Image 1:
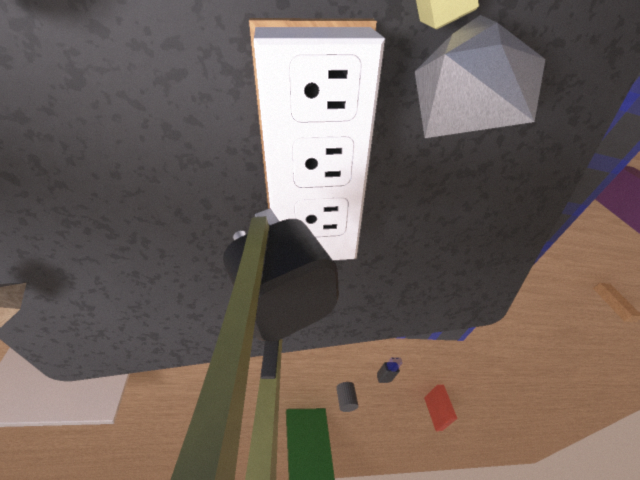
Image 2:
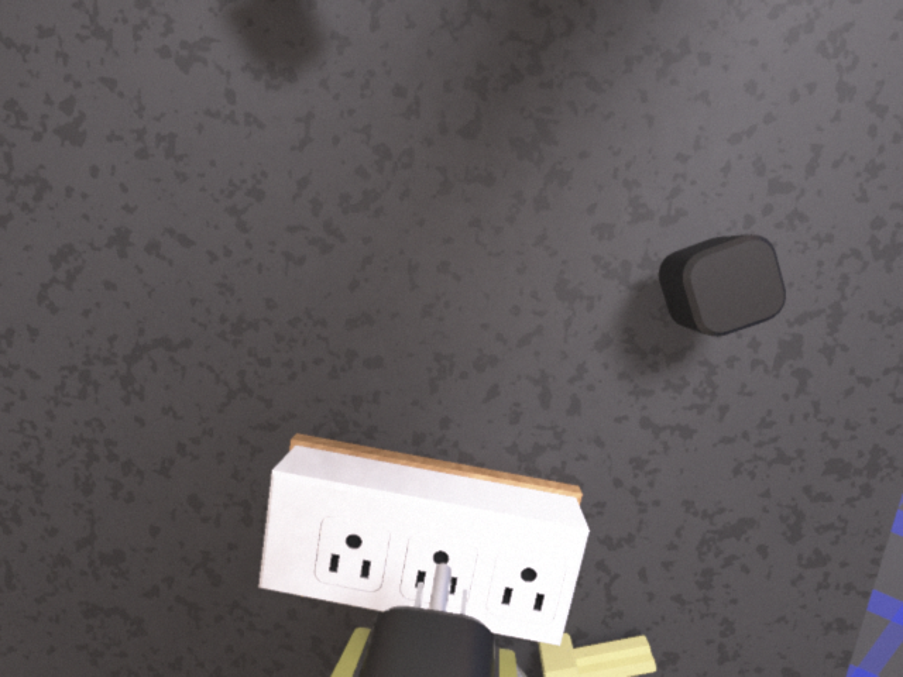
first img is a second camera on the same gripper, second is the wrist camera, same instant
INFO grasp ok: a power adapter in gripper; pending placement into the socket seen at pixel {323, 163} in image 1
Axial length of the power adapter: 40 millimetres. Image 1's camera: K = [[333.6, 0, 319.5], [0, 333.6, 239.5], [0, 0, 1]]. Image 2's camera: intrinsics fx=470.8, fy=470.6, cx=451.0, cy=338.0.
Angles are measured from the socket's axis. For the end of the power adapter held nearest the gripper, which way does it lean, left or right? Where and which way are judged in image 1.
right
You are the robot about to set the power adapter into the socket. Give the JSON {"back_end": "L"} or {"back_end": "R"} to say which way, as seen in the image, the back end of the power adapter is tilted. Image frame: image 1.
{"back_end": "R"}
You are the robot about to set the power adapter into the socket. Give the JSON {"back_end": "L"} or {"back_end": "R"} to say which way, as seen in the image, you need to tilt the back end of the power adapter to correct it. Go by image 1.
{"back_end": "L"}
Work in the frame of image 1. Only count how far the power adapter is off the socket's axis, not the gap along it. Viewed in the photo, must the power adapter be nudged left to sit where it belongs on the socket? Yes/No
No
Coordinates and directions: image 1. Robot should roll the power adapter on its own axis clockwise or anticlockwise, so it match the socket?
clockwise
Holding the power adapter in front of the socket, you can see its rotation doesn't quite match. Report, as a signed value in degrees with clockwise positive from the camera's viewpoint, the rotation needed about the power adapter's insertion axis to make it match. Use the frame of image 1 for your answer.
+6.3 degrees
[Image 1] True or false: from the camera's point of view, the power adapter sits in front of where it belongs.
True
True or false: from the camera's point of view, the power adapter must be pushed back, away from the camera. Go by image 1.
True
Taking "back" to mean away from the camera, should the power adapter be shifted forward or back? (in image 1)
back
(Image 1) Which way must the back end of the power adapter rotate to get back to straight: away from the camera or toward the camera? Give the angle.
Toward the camera, 2.3°
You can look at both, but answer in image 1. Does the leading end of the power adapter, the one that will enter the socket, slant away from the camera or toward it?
toward
